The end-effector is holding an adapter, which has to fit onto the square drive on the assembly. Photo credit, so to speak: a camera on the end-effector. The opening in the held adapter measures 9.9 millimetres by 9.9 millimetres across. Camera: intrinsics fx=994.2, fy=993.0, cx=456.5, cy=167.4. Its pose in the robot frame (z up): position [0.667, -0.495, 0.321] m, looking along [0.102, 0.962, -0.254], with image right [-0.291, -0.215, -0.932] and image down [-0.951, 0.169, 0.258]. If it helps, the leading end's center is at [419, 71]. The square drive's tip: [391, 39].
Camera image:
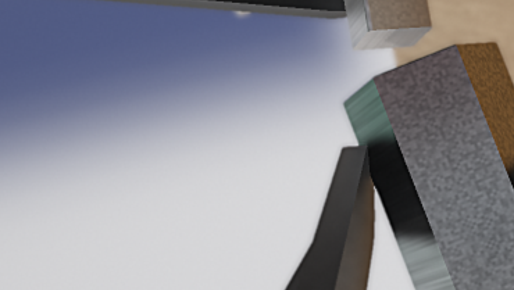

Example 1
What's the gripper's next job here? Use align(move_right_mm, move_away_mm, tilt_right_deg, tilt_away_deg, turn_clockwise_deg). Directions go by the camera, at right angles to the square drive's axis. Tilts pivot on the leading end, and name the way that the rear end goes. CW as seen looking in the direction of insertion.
align(-3.0, -0.3, -12, -4, -6)
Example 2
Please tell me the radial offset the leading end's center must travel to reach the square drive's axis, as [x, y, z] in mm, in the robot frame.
[0.4, 0.4, 3.0]
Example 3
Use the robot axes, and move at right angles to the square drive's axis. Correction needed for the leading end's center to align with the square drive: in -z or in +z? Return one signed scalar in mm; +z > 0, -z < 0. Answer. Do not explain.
+3.0
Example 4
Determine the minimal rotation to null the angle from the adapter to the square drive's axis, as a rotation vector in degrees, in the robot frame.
[0, 12, 1]
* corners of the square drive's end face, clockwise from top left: [368, 30], [434, 26], [412, 46], [351, 51]
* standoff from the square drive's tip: 5.2 mm
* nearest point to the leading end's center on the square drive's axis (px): [397, 74]
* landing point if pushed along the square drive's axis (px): [412, 36]
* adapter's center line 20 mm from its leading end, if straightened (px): [443, 210]
